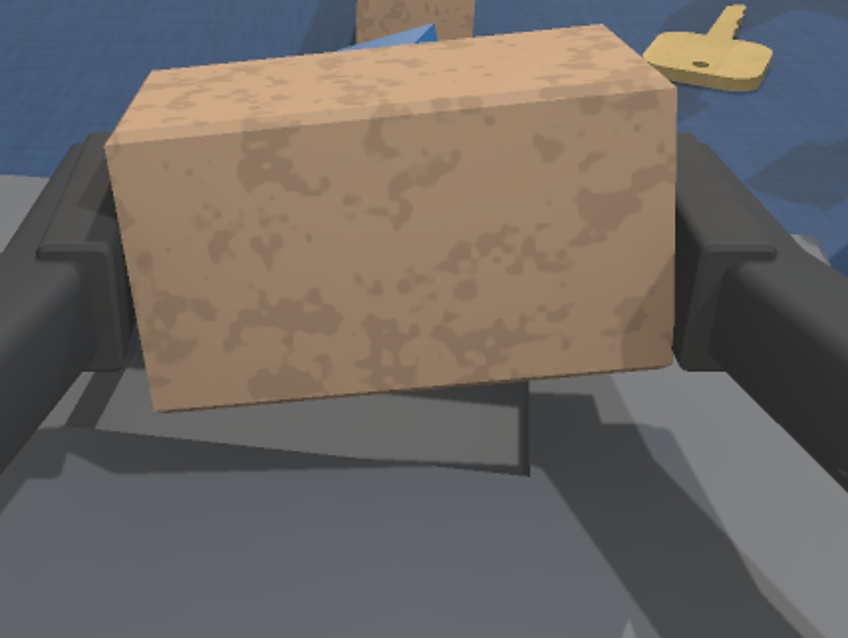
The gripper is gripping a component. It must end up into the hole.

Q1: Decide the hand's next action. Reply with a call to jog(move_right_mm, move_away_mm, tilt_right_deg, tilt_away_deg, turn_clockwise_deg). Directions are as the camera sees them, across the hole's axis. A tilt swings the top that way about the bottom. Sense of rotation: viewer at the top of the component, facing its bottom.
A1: jog(-11.4, 6.7, 6, -7, 9)

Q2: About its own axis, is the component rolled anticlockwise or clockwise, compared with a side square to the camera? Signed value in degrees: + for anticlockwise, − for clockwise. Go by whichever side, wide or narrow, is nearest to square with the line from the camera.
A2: 1

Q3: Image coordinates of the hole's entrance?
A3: (309, 380)

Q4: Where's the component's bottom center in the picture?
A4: (403, 337)

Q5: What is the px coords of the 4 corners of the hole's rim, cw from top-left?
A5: (133, 303), (528, 340), (529, 476), (64, 425)

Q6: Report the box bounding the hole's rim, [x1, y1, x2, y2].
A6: [64, 303, 529, 476]

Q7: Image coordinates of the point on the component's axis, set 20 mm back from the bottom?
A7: (389, 177)

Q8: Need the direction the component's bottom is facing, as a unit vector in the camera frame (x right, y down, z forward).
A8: [0.11, 0.92, 0.37]

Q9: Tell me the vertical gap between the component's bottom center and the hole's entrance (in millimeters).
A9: 11.6

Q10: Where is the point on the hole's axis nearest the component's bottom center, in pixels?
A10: (309, 304)

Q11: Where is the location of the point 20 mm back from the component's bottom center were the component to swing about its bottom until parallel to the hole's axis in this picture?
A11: (410, 185)

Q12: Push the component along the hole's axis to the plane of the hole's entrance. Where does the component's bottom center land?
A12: (399, 416)
